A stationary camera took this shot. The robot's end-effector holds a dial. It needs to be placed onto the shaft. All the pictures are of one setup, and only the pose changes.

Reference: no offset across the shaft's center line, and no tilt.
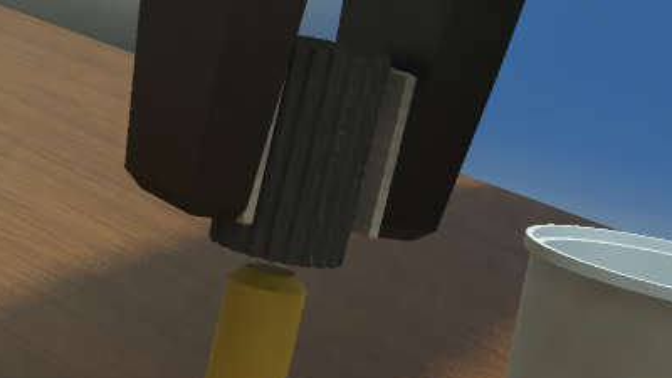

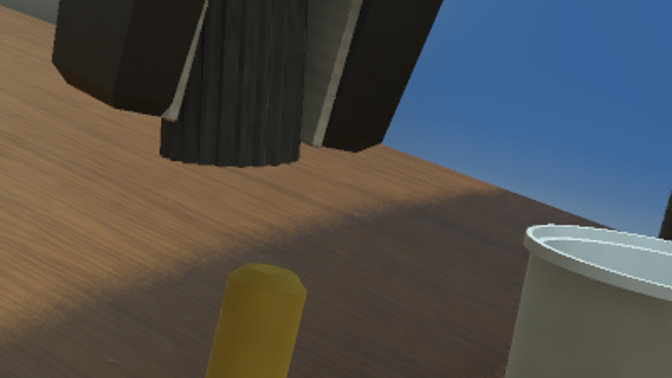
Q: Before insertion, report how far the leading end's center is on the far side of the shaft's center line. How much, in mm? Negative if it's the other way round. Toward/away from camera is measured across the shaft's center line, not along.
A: -3.0

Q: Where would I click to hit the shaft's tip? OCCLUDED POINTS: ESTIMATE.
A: (270, 269)

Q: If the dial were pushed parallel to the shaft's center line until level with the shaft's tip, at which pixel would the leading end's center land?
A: (205, 260)

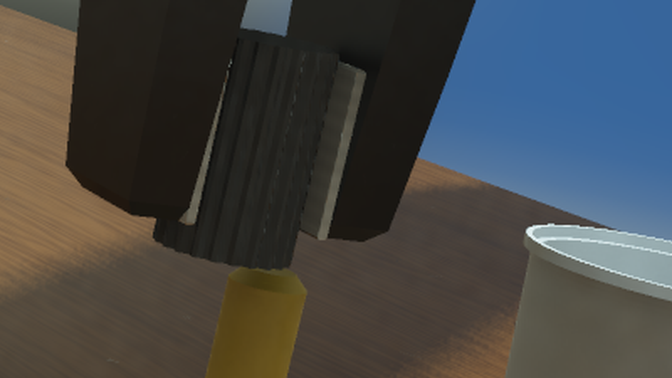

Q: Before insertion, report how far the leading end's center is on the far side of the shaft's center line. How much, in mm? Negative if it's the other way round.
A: -9.0

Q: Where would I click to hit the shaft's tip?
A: (270, 269)

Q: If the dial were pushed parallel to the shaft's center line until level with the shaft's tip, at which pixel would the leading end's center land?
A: (216, 273)

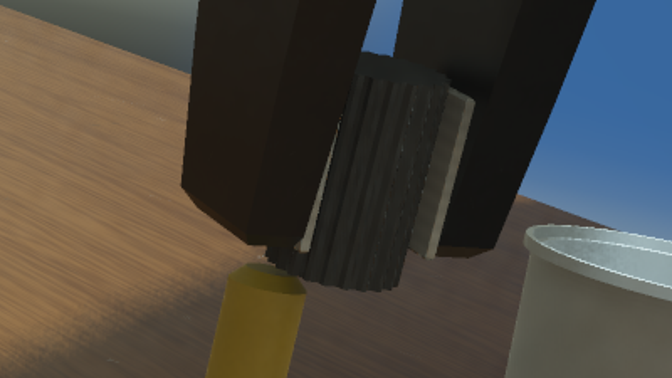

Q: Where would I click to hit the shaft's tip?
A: (270, 269)

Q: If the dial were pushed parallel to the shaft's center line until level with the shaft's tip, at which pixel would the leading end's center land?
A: (328, 280)

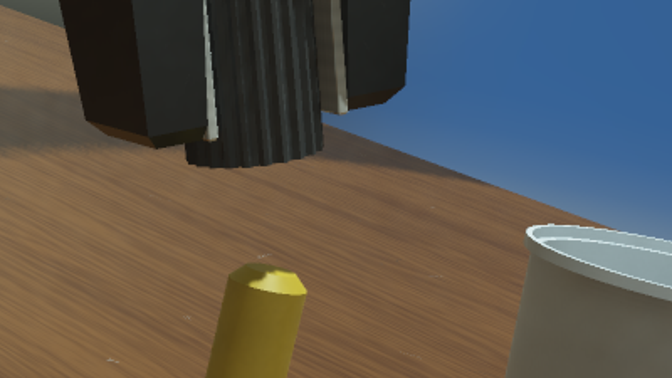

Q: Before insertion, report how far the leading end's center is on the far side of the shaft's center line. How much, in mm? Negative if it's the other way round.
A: 1.0

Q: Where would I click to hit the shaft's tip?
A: (270, 269)

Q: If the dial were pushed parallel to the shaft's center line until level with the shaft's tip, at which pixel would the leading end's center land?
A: (230, 259)

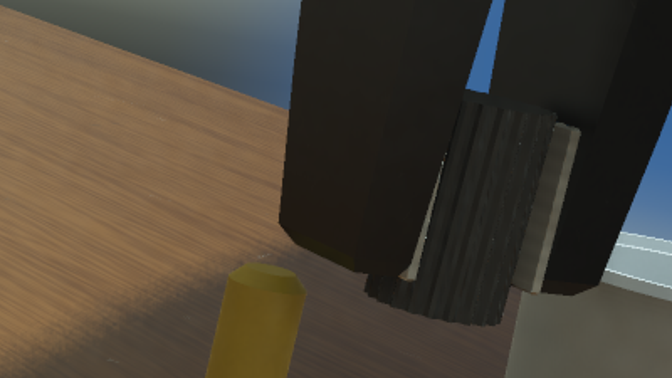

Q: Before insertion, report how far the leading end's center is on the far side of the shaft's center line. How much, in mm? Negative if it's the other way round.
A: -1.5

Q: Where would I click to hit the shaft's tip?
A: (270, 269)

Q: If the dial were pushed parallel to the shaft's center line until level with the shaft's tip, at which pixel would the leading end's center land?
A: (431, 308)

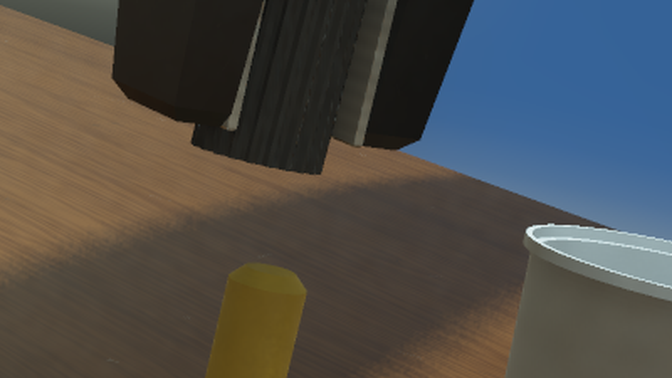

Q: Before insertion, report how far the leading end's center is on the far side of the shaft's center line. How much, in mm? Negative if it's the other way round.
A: 6.3

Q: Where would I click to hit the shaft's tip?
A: (270, 269)

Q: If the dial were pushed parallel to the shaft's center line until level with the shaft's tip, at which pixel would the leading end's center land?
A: (234, 251)

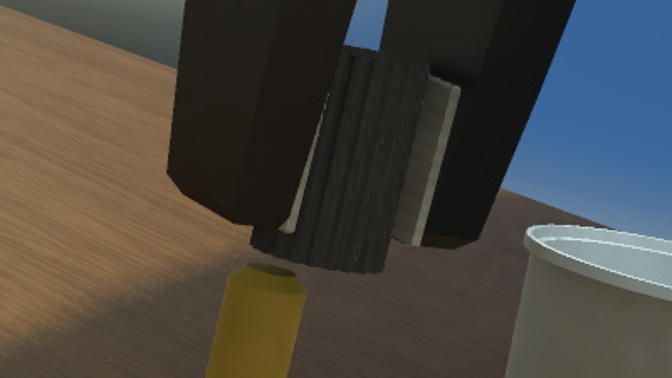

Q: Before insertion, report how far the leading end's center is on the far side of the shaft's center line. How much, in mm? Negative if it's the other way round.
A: 2.2

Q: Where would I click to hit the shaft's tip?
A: (270, 269)

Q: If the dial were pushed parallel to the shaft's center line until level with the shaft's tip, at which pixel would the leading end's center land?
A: (311, 274)
